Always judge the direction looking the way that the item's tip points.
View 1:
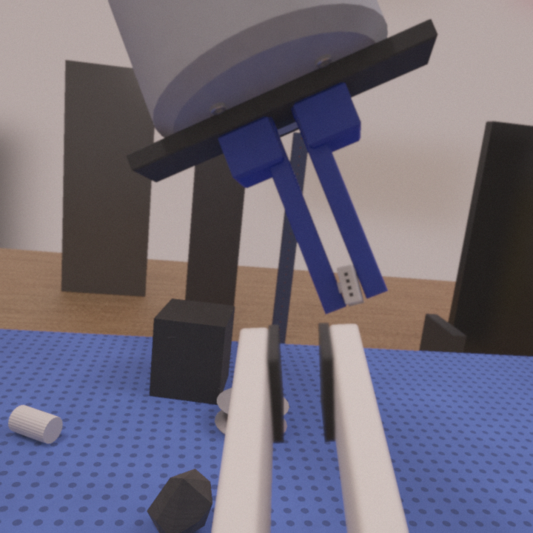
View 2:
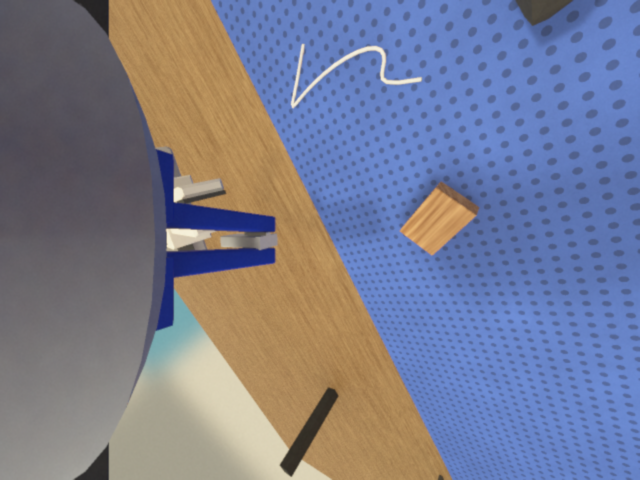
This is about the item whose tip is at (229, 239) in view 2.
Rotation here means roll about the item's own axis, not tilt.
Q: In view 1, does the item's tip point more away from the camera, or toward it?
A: toward
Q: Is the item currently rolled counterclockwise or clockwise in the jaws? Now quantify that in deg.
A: counterclockwise, 7 degrees
